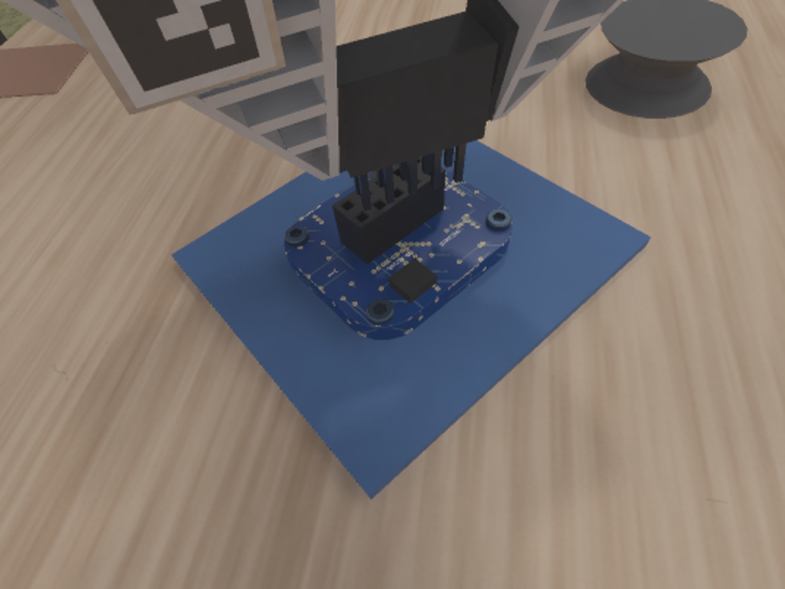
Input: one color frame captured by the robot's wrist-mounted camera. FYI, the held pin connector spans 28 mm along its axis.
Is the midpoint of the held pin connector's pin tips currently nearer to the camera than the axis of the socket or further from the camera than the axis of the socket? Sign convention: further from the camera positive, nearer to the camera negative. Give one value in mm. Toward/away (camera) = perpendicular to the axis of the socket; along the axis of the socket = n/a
-4.7

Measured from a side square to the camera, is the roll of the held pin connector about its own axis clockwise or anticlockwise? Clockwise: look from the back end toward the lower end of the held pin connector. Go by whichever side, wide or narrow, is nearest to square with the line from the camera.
Anticlockwise

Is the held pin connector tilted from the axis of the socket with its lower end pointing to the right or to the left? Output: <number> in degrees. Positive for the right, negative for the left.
-1

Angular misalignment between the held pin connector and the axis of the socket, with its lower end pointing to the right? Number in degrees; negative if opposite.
-1

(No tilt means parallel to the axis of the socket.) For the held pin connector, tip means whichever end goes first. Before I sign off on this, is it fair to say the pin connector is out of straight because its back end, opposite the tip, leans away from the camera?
No

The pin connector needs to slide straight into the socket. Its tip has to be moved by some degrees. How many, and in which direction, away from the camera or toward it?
2 degrees, toward the camera.

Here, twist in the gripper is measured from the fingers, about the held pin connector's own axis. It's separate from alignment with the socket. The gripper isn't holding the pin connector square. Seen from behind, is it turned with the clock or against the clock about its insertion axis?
It's turned with the clock.

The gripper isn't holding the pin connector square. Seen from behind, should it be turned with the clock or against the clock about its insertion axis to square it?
It should be turned against the clock.

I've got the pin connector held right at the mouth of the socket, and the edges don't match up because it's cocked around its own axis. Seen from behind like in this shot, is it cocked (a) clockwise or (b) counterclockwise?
a

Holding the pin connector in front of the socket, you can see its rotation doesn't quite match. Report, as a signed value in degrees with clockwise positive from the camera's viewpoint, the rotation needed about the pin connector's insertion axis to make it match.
-22 degrees

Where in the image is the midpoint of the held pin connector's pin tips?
[408, 185]

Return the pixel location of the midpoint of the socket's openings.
[389, 187]

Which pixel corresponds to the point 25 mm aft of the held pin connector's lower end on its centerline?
[405, 66]

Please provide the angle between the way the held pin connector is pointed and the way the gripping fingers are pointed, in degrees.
10 degrees

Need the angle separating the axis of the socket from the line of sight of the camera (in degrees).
50 degrees

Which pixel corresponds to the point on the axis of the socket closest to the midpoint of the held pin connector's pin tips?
[388, 172]

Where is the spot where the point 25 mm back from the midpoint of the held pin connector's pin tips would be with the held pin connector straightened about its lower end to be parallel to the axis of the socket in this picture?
[402, 64]

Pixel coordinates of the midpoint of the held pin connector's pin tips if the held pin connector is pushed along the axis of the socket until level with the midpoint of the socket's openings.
[409, 200]
